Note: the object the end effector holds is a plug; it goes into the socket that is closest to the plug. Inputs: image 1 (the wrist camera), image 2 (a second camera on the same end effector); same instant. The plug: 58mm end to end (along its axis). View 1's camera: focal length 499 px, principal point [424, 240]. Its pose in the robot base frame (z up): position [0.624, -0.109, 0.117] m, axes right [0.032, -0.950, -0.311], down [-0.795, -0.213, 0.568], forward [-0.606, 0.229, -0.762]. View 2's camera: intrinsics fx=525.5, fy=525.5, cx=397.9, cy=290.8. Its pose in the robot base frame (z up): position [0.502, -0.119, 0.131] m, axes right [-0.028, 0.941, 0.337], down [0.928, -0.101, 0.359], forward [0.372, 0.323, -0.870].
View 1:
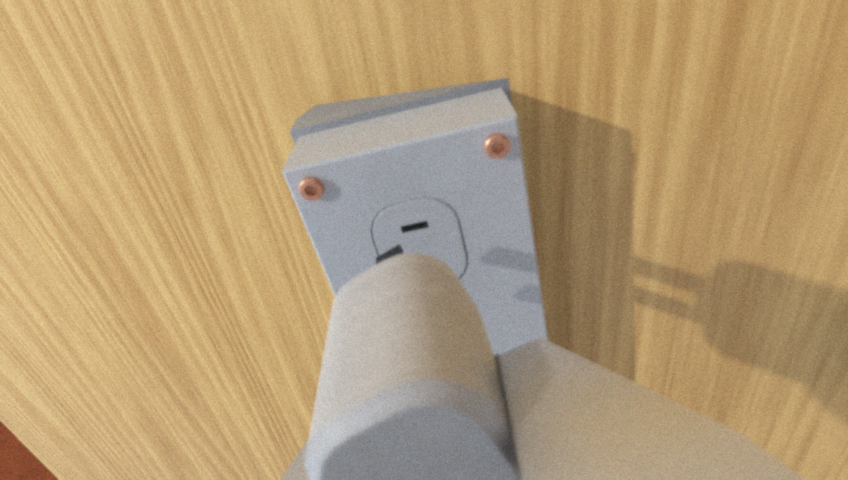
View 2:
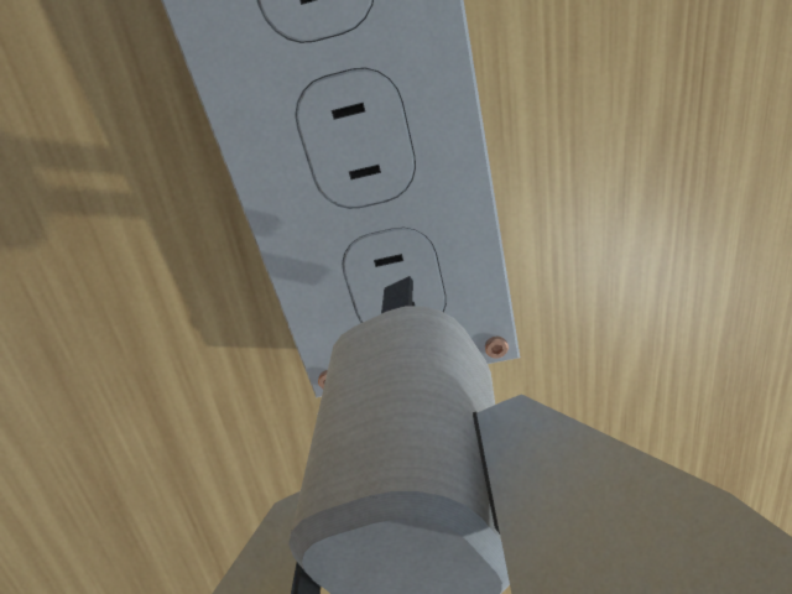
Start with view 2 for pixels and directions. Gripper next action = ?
Tilt the plug's back end 3° right and 8° to the near side, pivoting on its tip. Twist it 17° clockwise, as seen from its back end. Move the plug 4.1 mm left. Then push it straight in.

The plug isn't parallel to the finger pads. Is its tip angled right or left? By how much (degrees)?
right, 6°
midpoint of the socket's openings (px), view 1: [420, 248]
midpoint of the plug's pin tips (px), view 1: [404, 273]
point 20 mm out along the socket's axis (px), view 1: [422, 297]
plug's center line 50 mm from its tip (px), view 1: [417, 436]
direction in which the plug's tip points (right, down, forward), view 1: [-0.08, -0.41, 0.91]
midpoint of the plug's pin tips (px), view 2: [413, 304]
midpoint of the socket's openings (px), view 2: [395, 284]
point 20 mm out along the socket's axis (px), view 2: [395, 329]
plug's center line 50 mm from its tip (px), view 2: [405, 518]
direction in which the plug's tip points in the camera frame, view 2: [0.05, -0.58, 0.82]
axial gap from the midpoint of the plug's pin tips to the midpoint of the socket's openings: 10.3 mm
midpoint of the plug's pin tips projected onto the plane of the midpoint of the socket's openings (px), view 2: [412, 283]
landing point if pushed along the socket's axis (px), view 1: [404, 249]

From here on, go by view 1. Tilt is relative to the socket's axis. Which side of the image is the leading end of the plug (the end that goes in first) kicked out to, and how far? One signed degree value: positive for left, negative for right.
3°
